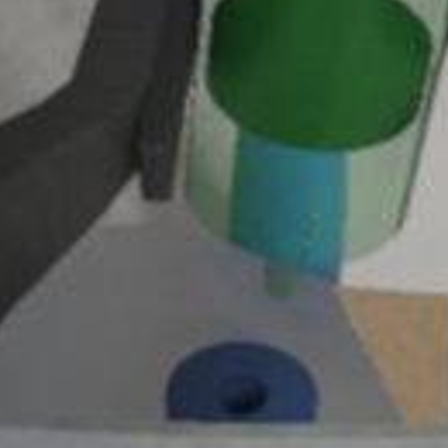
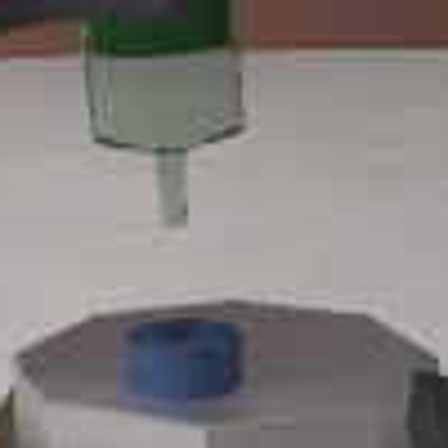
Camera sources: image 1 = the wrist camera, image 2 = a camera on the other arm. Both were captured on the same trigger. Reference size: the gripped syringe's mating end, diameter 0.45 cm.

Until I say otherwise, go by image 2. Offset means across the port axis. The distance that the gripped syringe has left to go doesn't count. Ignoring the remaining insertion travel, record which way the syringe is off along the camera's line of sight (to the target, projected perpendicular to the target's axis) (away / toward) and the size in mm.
Toward, 4.0 mm
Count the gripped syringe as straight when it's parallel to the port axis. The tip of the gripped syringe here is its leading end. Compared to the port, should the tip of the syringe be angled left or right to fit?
Left.
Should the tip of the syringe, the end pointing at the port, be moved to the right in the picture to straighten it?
No
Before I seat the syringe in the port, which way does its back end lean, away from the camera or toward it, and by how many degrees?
Toward the camera, by 4 degrees.
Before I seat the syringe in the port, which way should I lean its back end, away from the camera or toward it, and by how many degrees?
Away from the camera, by 4 degrees.
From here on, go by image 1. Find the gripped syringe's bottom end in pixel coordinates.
[280, 287]
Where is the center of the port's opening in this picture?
[241, 395]
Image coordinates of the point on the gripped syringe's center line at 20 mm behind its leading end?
[303, 146]
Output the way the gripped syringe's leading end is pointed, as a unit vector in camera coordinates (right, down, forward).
[-0.13, 0.85, 0.50]
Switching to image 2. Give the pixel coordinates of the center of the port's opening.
[183, 334]
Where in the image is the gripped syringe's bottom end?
[175, 224]
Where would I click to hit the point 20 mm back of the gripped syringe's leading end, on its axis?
[165, 96]
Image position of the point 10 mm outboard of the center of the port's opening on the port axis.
[182, 272]
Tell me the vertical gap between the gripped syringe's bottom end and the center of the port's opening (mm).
18.5
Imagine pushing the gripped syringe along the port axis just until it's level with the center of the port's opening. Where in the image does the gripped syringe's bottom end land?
[179, 341]
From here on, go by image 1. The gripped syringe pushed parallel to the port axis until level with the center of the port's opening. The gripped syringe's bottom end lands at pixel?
[275, 400]
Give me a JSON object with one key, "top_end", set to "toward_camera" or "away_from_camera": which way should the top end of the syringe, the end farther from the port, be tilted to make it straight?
{"top_end": "away_from_camera"}
